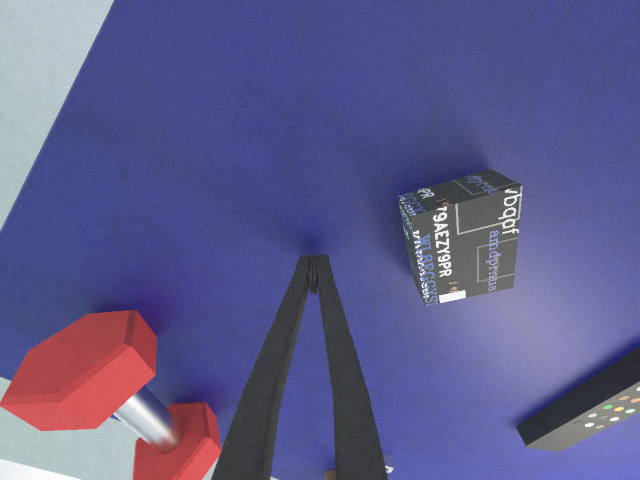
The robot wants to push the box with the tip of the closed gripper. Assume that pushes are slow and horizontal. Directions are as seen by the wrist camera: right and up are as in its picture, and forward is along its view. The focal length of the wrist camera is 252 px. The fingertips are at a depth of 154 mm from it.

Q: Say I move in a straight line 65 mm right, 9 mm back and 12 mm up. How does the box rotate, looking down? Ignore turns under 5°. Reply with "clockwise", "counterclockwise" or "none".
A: none
